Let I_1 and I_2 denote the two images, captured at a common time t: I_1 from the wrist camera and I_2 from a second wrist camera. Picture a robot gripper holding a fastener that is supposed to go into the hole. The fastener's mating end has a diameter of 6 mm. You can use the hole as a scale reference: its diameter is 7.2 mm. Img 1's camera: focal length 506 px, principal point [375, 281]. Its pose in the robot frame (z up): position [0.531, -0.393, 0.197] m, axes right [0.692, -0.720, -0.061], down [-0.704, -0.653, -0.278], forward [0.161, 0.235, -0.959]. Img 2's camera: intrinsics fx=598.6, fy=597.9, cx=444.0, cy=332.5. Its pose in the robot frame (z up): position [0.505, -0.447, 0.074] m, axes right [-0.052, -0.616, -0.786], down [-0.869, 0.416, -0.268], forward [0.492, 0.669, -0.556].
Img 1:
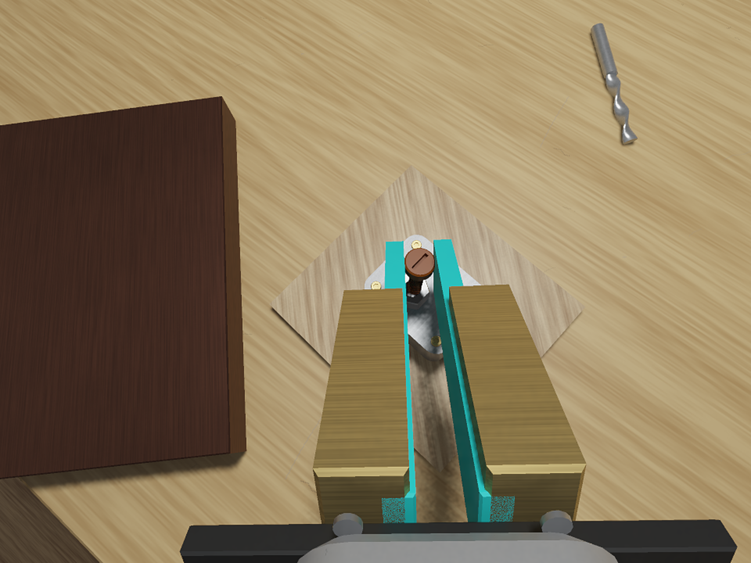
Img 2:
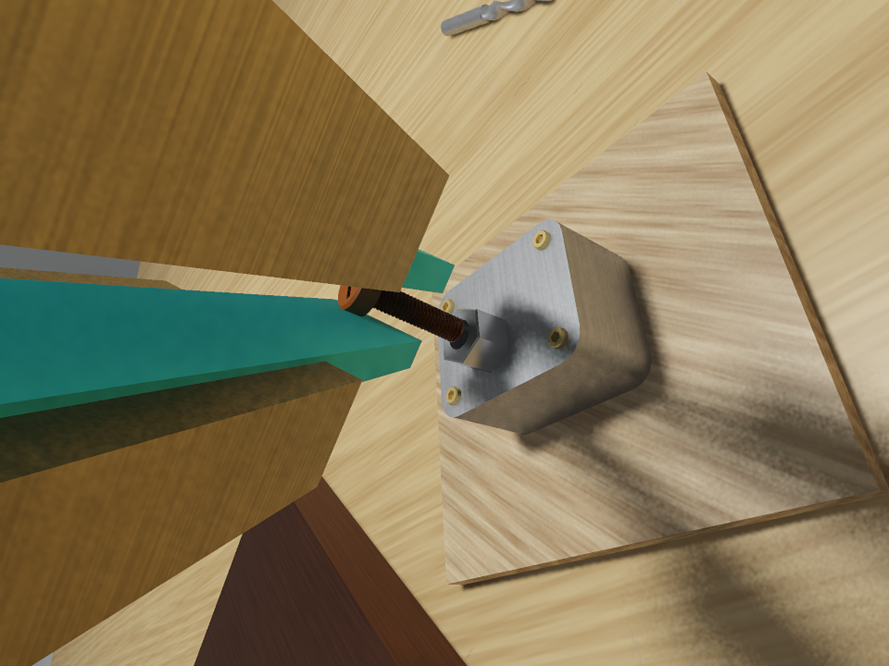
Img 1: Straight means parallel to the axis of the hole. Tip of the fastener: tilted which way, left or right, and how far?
3° to the left
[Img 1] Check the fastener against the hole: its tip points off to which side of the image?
Left
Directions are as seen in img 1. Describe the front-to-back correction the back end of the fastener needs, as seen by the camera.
Leaning toward the camera
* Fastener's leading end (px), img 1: [414, 288]
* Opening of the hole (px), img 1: [412, 288]
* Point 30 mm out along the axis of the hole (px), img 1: [413, 265]
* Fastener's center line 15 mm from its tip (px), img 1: [417, 274]
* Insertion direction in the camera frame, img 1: [0.06, 0.28, 0.96]
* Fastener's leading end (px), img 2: [456, 330]
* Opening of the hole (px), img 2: [459, 334]
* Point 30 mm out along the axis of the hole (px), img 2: [345, 295]
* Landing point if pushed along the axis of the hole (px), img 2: [461, 332]
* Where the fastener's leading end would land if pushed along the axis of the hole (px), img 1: [414, 289]
